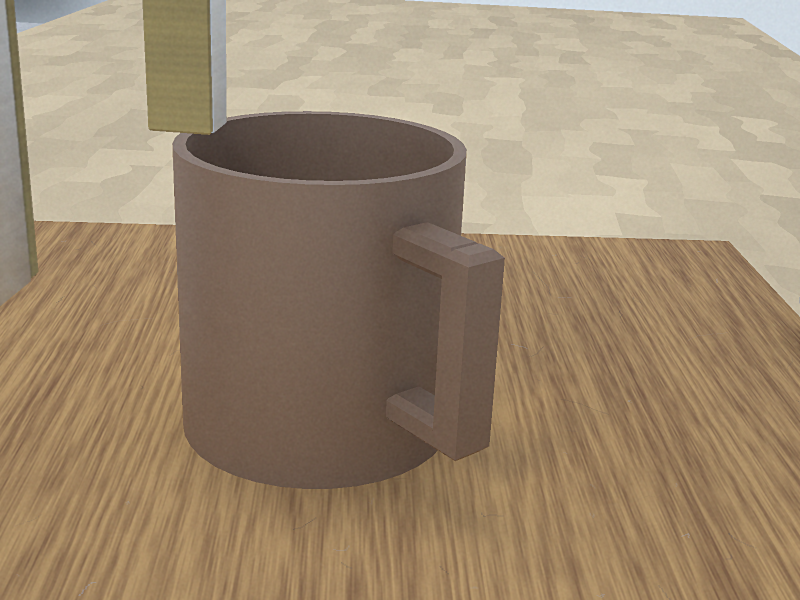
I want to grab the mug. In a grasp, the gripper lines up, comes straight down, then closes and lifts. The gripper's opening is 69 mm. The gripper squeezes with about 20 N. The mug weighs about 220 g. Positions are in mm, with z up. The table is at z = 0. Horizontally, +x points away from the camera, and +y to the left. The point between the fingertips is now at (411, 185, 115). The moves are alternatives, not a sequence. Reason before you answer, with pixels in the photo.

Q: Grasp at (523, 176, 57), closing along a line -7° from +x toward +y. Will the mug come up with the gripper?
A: Open fingertips: (222, 335) and (288, 239)
Their height above the table: 57 mm
Way in: clear.
The fingers overlap it by 29 mm from their tips.
Width at the pads: 5 mm
Once gripped, the pads press on it about 5° from head-on.
Weight: about 220 g
Center of mass: (330, 315), 36 mm horizontally from the middle of where it's gripped
The pads can hold that.
Answer: Yes.

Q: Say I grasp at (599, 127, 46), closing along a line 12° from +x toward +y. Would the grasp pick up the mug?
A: Open fingertips: (414, 203) and (463, 271)
Their height above the table: 46 mm
Way in: a finger hits the mug at (459, 143).
Answer: No

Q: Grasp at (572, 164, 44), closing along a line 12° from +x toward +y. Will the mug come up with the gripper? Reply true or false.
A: Open fingertips: (306, 227) and (337, 307)
Their height above the table: 44 mm
Way in: clear.
The fingers overlap it by 42 mm from their tips.
Width at the pads: 3 mm
Once gripped, the pads press on it about 10° from head-on.
Weight: about 220 g
Center of mass: (330, 315), 44 mm horizontally from the middle of where it's gripped
The pads can hold that.
Answer: true

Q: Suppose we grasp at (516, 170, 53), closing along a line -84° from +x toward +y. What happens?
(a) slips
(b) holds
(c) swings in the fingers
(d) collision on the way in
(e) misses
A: Open fingertips: (142, 307) and (414, 307)
Their height above the table: 53 mm
Way in: a finger hits the mug at (421, 223).
Answer: d
